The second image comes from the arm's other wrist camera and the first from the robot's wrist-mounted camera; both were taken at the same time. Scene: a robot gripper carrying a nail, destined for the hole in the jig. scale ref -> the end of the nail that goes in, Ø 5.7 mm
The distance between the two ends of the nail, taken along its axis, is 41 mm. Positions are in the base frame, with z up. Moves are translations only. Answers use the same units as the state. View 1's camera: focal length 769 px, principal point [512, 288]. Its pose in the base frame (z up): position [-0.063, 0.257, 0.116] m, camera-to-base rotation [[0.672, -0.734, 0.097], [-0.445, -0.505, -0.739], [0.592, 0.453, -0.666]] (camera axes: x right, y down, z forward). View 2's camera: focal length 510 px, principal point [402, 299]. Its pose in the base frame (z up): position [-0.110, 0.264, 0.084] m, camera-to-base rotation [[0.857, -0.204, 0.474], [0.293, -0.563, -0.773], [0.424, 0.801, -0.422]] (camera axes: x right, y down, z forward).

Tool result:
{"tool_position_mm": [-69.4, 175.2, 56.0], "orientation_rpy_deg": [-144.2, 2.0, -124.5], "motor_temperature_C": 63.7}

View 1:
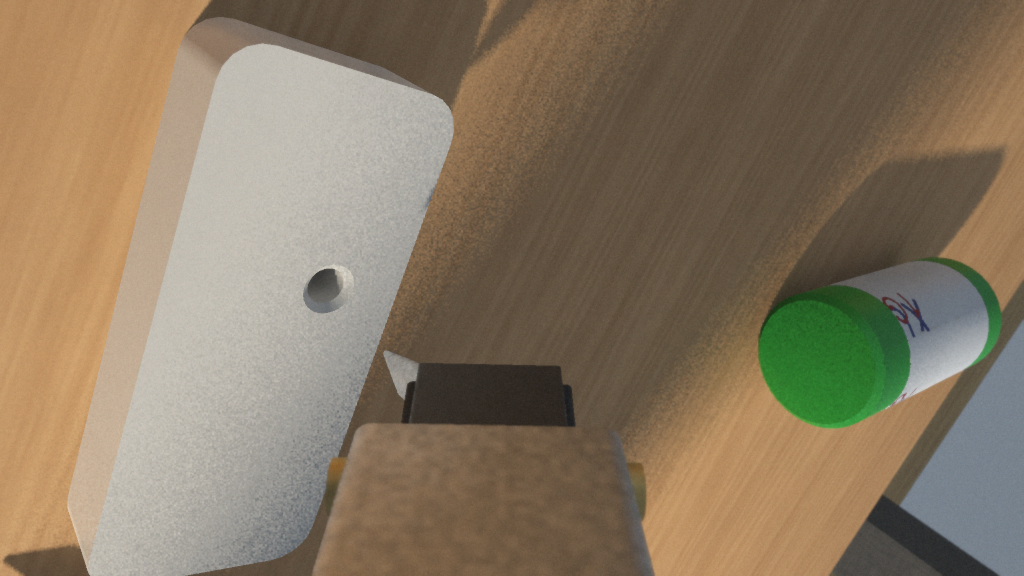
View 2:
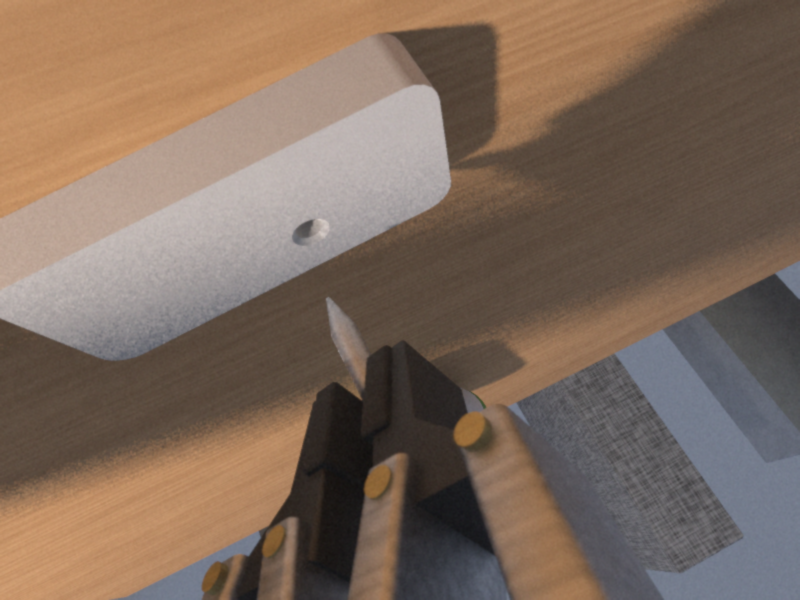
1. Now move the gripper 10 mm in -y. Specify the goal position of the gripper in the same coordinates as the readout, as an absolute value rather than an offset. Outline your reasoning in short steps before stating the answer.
Now at [-69.4, 175.2, 56.0]
Move by [0.0, -10.0, 0.0]
x: -69.4 + 0.0 = -69.4
y: 175.2 - 10.0 = 165.2
z: 56.0 + 0.0 = 56.0
=> [-69.4, 165.2, 56.0]
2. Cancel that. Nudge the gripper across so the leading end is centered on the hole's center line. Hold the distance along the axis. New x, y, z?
[-68.5, 179.7, 56.0]
